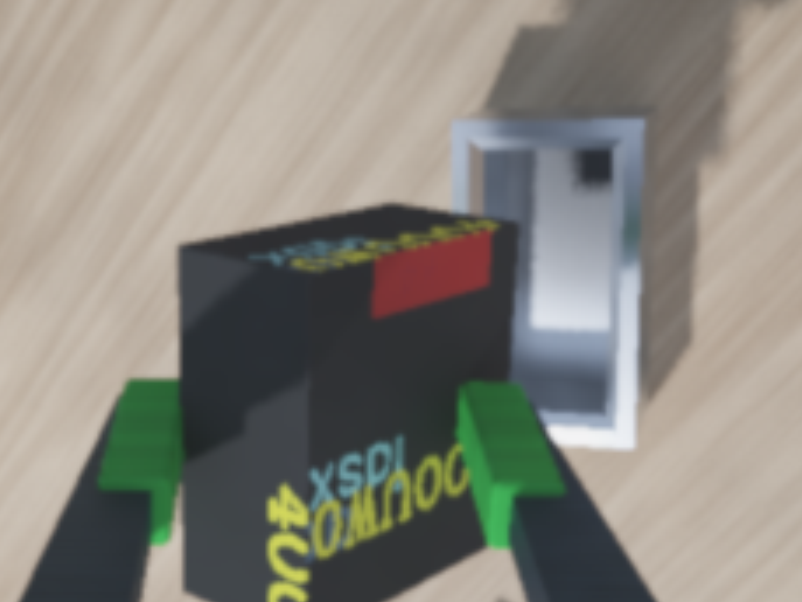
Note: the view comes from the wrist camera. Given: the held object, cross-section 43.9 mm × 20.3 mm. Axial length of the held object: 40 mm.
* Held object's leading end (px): x=447, y=371
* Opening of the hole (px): x=543, y=286
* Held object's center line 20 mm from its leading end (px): x=353, y=405
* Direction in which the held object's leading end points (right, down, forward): [0.67, -0.22, 0.70]
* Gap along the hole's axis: 46 mm
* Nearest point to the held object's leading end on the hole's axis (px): x=484, y=359
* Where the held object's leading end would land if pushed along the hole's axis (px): x=512, y=297

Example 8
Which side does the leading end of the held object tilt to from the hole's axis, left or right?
Right

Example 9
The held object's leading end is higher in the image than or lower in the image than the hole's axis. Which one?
Lower

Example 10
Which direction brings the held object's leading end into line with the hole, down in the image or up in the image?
Up

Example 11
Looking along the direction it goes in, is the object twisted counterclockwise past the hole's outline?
No.

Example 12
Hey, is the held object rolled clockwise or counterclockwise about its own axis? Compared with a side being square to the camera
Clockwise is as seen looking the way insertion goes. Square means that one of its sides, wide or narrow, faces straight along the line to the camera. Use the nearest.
Clockwise
